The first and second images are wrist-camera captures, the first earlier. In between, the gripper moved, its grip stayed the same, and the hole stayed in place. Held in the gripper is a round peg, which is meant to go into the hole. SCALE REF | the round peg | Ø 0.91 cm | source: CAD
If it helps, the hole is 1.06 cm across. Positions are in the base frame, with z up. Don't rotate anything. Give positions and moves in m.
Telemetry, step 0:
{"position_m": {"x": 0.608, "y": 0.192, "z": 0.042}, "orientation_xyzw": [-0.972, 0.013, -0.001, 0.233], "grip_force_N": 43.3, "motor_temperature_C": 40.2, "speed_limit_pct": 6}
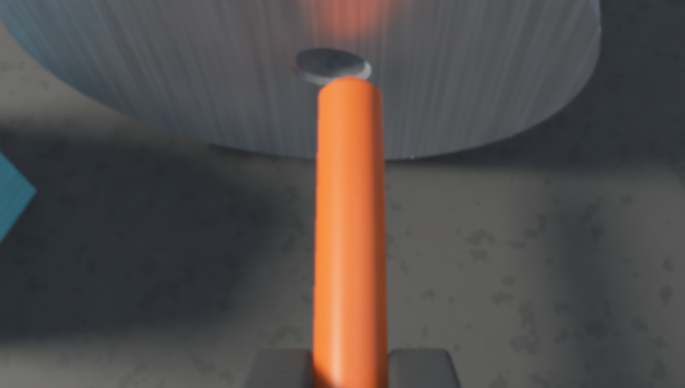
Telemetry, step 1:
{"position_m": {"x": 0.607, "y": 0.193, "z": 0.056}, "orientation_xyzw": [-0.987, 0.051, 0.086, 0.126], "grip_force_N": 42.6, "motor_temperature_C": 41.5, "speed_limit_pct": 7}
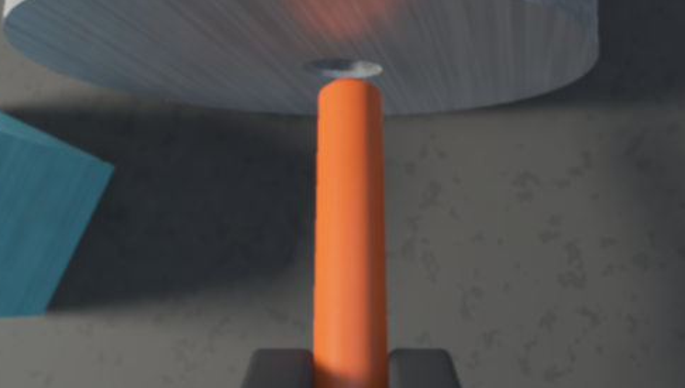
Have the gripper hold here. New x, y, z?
{"x": 0.607, "y": 0.193, "z": 0.056}
